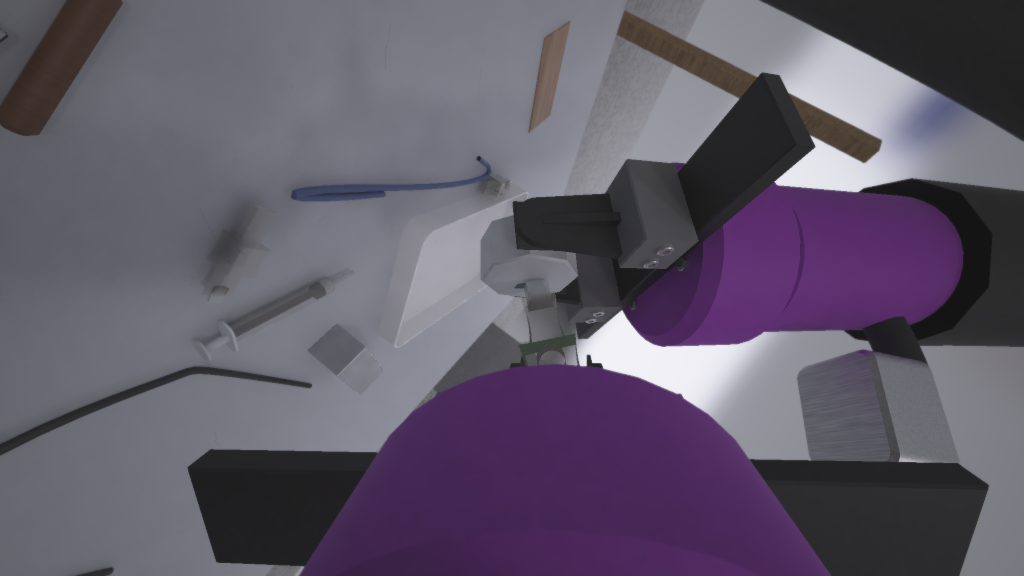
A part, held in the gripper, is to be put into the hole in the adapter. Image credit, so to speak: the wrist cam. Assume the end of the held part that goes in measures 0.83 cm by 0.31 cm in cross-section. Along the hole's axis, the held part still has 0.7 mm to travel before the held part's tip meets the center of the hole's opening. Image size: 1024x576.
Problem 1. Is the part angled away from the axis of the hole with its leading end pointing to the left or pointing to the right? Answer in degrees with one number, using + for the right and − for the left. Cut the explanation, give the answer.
-8

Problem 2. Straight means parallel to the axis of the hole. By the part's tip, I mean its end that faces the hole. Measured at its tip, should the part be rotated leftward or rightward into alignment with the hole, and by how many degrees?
Rightward, 8°

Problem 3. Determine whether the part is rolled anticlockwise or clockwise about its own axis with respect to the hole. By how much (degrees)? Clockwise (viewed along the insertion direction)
anticlockwise, 7°

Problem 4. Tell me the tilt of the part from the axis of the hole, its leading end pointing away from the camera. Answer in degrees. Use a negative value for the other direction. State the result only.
-2

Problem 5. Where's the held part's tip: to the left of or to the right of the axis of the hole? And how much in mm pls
right, 2.7 mm

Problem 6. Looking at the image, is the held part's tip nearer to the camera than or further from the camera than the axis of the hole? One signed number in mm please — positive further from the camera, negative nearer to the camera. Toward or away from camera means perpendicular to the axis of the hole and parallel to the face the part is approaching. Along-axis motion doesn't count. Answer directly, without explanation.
-4.3
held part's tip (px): [535, 281]
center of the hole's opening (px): [527, 285]
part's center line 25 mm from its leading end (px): [550, 354]
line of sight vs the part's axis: 67°
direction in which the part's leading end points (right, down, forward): [-0.18, -0.91, 0.37]
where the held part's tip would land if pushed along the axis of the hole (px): [535, 279]
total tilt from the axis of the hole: 8°
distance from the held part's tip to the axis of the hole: 5.0 mm
